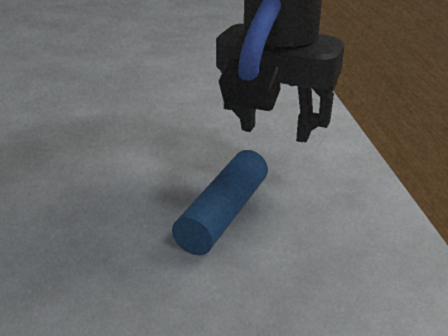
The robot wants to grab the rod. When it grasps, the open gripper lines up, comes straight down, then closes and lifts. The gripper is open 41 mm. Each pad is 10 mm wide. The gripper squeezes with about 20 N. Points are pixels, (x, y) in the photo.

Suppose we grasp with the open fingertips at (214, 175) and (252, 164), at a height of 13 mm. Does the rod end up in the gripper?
No
